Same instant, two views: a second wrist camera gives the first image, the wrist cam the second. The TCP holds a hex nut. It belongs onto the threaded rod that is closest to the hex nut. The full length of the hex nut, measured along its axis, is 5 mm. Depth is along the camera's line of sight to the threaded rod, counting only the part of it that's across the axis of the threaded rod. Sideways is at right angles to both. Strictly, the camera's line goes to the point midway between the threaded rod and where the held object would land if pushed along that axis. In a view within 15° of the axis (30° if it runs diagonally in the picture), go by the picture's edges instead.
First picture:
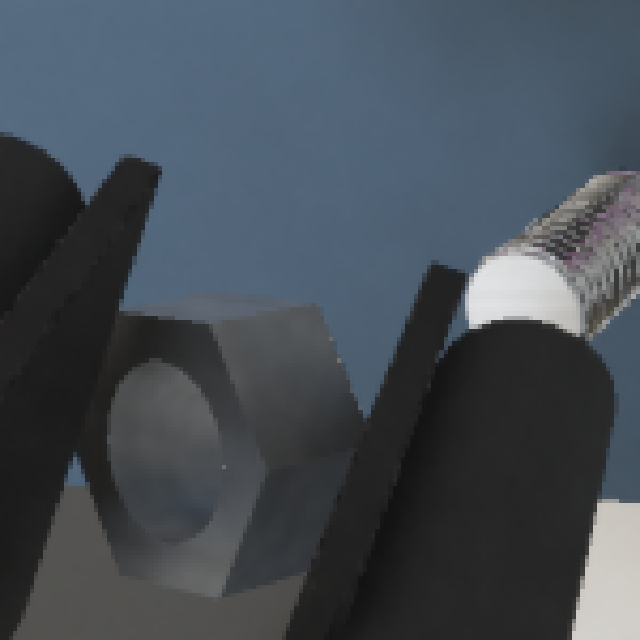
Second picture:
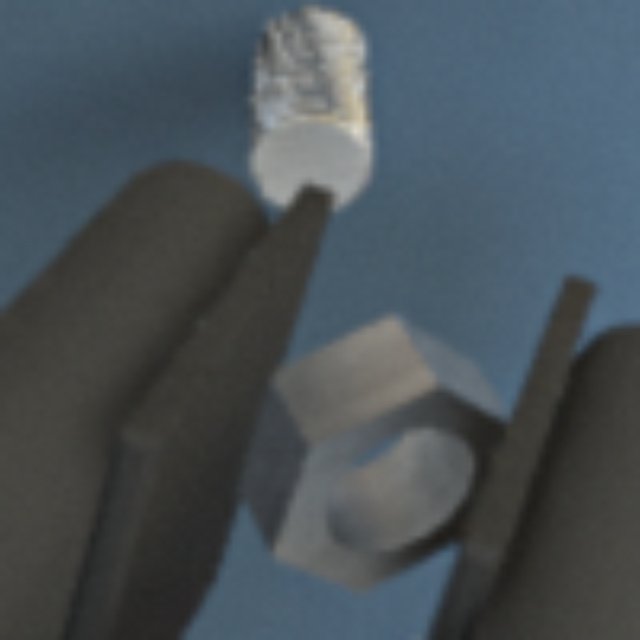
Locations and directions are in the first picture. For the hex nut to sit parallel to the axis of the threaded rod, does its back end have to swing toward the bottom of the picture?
yes
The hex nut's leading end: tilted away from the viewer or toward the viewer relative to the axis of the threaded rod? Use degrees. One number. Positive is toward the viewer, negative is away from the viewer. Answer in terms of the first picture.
10
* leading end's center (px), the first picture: [277, 424]
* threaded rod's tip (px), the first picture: [522, 312]
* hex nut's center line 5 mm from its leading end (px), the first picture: [166, 451]
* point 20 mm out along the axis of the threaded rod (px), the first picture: [290, 501]
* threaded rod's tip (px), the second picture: [312, 166]
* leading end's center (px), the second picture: [354, 415]
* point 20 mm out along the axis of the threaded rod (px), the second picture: [314, 402]
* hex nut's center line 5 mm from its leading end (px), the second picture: [399, 490]
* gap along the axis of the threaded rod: 18.4 mm
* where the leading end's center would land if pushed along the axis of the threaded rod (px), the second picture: [345, 199]
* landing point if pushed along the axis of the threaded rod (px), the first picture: [493, 262]
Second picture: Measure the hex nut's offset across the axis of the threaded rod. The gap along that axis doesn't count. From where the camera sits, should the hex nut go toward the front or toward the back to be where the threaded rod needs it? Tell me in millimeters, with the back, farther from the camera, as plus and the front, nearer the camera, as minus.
-2.0 mm
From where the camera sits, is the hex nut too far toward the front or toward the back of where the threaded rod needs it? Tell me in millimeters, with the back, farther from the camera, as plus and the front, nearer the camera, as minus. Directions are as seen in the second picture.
+2.0 mm
